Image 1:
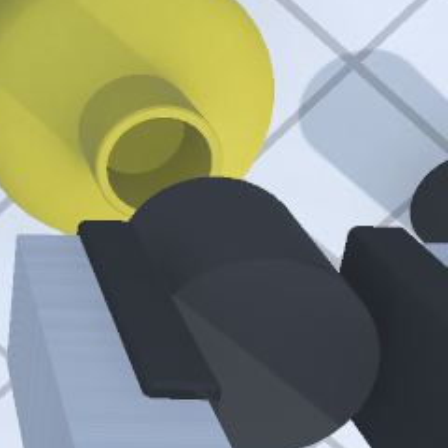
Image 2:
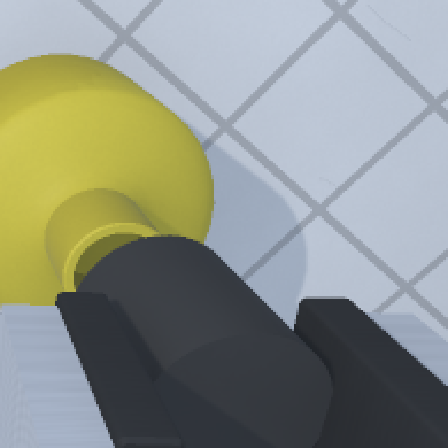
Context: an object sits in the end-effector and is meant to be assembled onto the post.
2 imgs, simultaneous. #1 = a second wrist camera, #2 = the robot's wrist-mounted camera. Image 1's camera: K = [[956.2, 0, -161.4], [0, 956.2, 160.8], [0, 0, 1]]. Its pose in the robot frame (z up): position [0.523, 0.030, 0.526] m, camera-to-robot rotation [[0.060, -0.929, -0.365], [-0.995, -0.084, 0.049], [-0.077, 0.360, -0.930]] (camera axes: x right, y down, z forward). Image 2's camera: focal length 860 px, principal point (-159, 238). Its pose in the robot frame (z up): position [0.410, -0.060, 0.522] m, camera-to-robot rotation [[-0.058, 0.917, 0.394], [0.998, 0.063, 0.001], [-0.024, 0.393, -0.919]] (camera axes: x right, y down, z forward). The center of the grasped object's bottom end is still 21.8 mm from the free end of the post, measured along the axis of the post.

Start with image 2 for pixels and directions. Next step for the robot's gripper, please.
Swing the object's rear end 4 degrees to the left and 3 degrees toward the top of the picture, pivoting on its leading end. Move the object 2 mm to the right and 5 mm toward the bottom of the picture. Then push it straight on.
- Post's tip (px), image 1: (159, 165)
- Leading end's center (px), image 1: (208, 260)
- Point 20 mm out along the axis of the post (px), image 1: (194, 220)
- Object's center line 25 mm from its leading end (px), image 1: (255, 354)
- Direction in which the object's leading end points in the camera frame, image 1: [0.15, -0.31, 0.94]
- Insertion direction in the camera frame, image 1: [0.08, -0.36, 0.93]
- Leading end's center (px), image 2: (150, 307)
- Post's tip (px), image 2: (119, 274)
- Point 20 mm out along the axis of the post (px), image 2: (155, 331)
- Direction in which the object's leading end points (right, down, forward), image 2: [-0.05, -0.43, 0.90]
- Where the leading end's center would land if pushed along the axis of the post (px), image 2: (111, 248)
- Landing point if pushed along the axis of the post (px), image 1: (168, 196)
